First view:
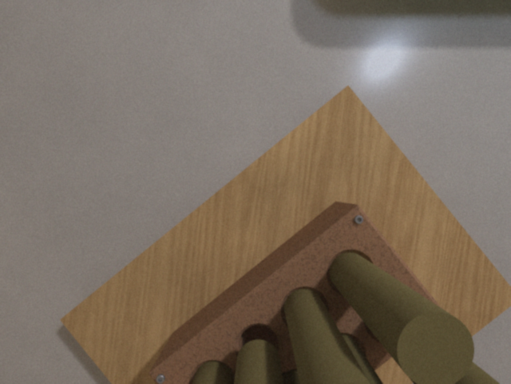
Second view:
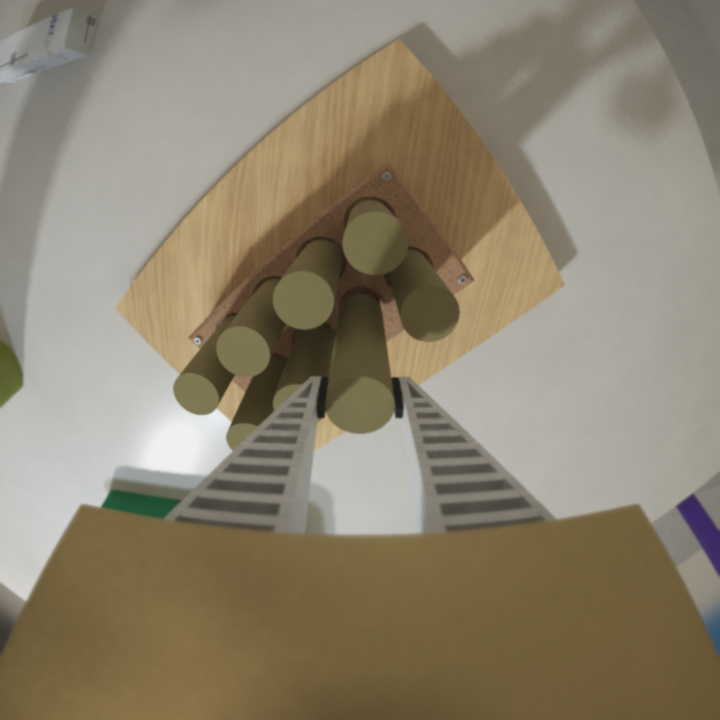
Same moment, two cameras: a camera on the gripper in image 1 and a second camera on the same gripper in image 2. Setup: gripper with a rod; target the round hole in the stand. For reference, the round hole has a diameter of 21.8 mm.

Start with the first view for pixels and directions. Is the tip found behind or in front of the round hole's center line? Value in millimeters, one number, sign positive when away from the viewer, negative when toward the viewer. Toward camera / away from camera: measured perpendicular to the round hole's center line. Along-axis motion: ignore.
0
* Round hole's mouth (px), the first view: (258, 347)
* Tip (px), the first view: (258, 361)
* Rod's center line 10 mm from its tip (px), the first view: (258, 376)
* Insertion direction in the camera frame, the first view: [0.01, -0.01, 1.00]
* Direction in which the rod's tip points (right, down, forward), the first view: [0.01, -0.01, 1.00]
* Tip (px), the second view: (360, 314)
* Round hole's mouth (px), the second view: (360, 307)
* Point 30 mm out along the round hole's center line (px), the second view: (360, 330)
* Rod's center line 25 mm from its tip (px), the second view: (360, 335)
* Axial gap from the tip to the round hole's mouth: 10 mm
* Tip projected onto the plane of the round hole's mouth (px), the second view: (360, 307)
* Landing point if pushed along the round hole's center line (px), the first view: (258, 347)
